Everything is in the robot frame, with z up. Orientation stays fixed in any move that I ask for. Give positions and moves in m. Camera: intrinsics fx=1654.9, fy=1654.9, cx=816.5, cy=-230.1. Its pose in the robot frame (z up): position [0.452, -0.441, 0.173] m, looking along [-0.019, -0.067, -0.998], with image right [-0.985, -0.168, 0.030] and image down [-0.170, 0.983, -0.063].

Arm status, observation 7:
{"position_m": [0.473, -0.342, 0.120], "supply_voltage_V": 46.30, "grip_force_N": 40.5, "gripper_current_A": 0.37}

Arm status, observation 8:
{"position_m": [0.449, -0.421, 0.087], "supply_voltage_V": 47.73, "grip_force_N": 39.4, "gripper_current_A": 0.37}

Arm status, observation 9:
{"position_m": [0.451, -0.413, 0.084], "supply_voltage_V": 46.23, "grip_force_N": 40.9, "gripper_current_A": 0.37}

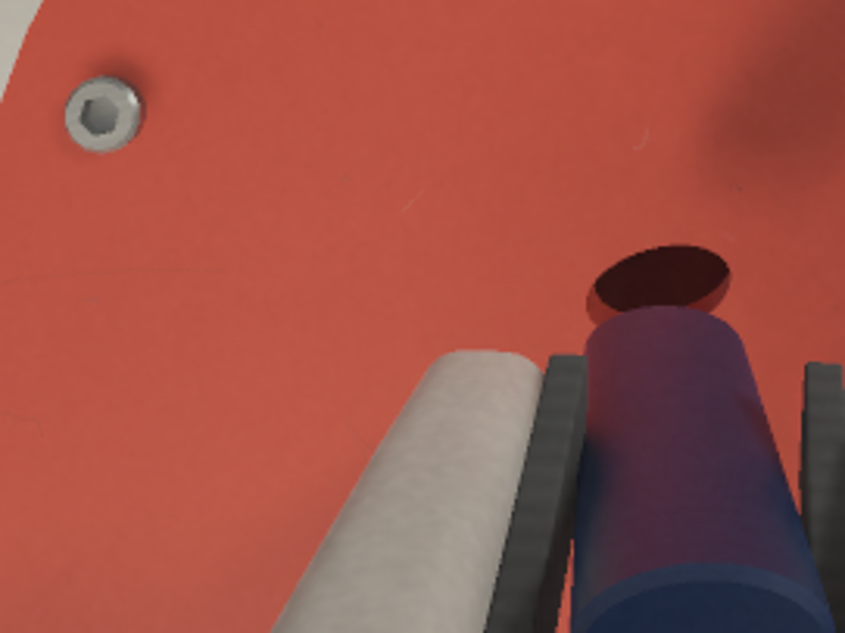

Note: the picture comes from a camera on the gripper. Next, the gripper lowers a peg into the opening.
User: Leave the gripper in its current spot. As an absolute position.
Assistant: [0.451, -0.413, 0.084]
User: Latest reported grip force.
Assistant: 40.9 N
